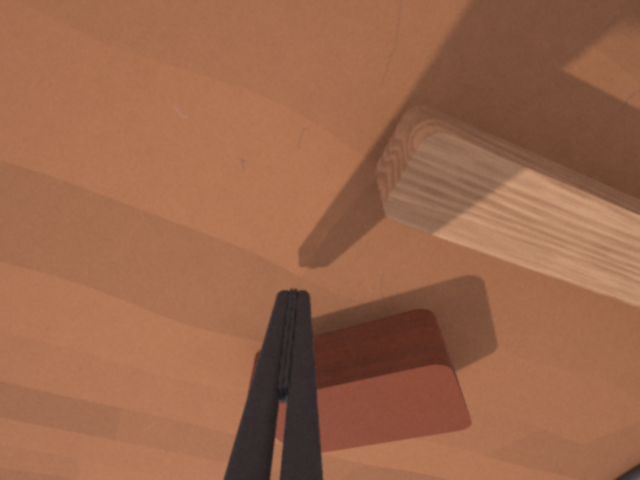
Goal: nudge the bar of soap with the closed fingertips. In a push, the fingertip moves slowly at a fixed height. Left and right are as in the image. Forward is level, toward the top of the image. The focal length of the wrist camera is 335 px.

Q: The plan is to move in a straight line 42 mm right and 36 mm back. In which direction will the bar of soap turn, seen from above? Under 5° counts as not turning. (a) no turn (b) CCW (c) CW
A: c

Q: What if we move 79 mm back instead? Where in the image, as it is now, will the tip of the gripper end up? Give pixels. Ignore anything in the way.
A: (302, 413)
